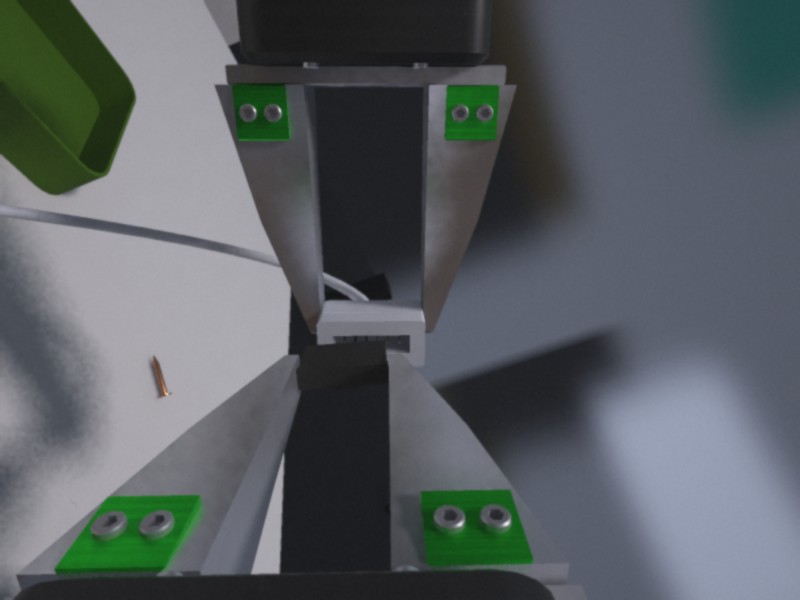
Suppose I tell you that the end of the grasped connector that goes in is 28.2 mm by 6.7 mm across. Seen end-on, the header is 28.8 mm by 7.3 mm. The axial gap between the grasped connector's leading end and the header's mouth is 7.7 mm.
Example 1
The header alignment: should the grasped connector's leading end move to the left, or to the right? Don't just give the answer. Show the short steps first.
Leading end at (347, 350), header at (371, 344)
Gap along the axis ≈ 7.7 mm
Pushed straight in, it lands at (348, 342)
Its miss has a component of 23.0 px to the left
Scale that way ≈ 2.67 px/mm
Offset = 23.0 / 2.67 = 8.6 mm
So: right

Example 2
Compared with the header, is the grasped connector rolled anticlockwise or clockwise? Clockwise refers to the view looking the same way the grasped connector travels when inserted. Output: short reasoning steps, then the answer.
Across its leading end, its midline runs from (308, 353) to (386, 347)
Matched to the header, that would run from (307, 351) to (386, 350)
So it's rolled about 4° anticlockwise
So: anticlockwise

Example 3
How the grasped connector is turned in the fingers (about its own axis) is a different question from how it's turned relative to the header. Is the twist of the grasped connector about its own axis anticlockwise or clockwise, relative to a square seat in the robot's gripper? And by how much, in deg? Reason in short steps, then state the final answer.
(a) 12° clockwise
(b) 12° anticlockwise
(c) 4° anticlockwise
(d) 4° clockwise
Across its leading end, its midline runs from (308, 353) to (386, 347)
Square in the fingers, that would run from (307, 351) to (386, 350)
So it's rolled about 4° anticlockwise
So: c

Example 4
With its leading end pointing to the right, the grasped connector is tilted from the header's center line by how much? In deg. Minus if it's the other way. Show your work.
Leading end at (347, 350)
10 mm back along its center line: (345, 363)
If it were straight, that would be at (345, 363)
The difference has a component of 0.1 px to the right
At about 2.94 px/mm, that's 0.1 / 2.94 = 0.0 mm
Its back end leans asin(0.0 / 10) = 0° that way
So: 0

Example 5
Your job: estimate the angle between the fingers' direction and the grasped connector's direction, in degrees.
0

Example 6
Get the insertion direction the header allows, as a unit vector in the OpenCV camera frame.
[-0.03, -0.33, 0.94]

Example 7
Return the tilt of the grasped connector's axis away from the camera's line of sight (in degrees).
25

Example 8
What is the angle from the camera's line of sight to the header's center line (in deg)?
25

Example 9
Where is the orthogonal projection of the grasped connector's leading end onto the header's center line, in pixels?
(370, 353)
